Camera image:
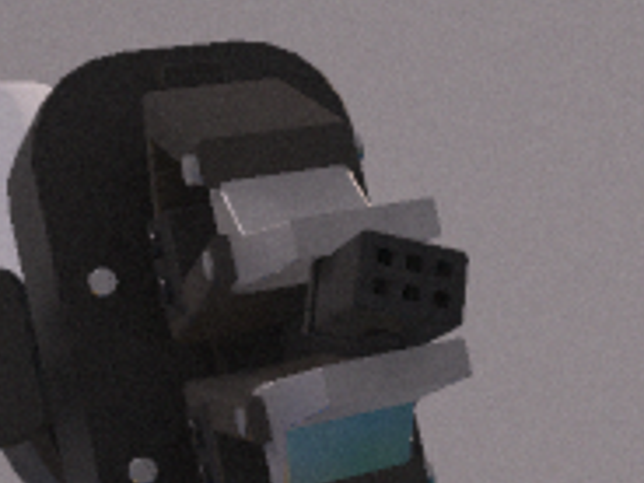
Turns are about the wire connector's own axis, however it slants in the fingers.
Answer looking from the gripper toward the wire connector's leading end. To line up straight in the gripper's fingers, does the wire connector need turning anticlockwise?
No

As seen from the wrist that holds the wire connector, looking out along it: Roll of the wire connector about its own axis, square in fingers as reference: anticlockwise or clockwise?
Anticlockwise

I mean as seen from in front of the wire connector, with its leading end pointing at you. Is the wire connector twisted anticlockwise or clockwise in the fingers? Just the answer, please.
Clockwise

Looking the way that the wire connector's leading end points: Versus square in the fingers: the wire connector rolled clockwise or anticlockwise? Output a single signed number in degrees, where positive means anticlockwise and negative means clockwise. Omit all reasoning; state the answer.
21
